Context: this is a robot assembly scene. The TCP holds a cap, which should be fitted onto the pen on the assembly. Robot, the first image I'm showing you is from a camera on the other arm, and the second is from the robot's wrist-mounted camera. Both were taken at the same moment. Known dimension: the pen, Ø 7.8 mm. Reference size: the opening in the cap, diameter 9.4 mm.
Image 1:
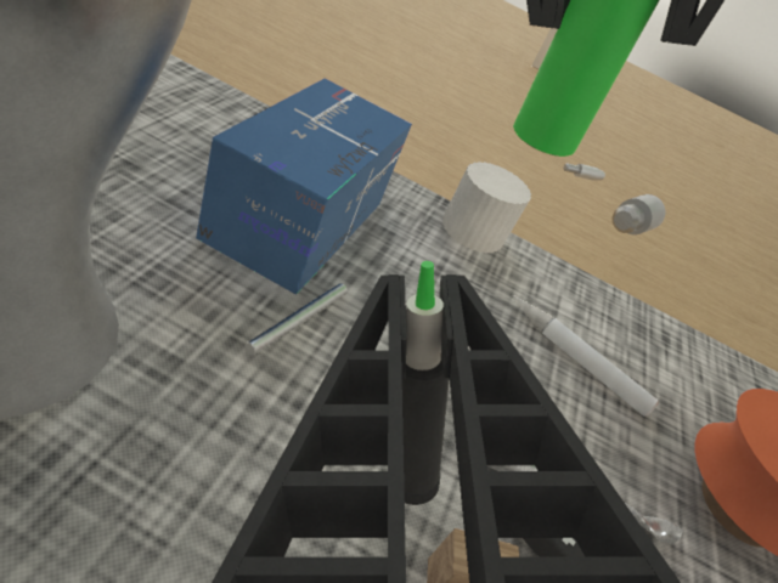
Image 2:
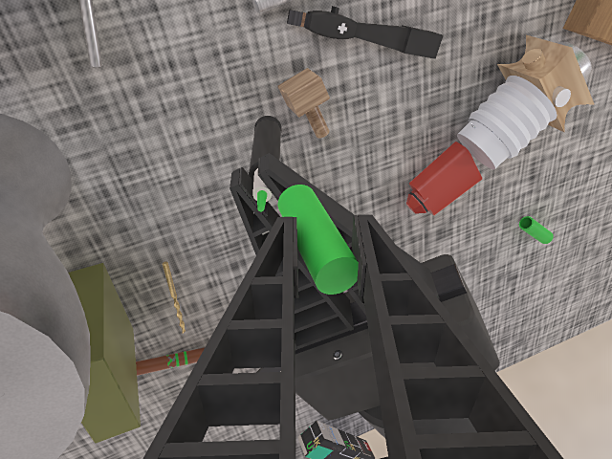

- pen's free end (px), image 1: [427, 264]
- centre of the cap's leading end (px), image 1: [543, 138]
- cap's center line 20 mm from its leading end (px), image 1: [601, 25]
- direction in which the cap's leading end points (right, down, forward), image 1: [-0.28, 0.71, 0.65]
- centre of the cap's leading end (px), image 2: [296, 201]
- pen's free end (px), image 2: [260, 209]
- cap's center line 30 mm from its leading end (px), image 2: [331, 263]
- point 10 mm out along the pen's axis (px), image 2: [259, 226]
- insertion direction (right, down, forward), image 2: [-0.03, -0.62, 0.79]
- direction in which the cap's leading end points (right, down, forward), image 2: [-0.31, -0.56, 0.77]
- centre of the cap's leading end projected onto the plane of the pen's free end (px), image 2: [296, 165]
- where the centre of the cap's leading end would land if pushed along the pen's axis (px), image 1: [526, 239]
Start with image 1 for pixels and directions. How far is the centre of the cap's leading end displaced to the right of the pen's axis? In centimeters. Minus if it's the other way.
1.80
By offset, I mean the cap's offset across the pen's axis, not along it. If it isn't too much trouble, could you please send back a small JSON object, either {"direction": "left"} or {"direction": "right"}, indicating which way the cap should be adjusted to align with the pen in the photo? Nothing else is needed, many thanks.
{"direction": "left"}
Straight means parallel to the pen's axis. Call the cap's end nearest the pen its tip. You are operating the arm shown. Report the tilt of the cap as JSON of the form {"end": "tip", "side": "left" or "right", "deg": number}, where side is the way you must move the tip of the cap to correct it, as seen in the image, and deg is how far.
{"end": "tip", "side": "right", "deg": 16}
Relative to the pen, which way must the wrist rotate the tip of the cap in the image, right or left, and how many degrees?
Right, 16 degrees
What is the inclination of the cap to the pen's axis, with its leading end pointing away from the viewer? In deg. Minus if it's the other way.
4
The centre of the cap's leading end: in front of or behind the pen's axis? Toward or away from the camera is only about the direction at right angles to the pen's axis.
behind
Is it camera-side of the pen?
No.
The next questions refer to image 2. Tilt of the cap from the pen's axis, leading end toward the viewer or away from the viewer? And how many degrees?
away, 3°
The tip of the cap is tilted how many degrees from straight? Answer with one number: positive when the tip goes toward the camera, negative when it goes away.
-3°
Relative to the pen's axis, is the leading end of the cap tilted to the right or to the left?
left
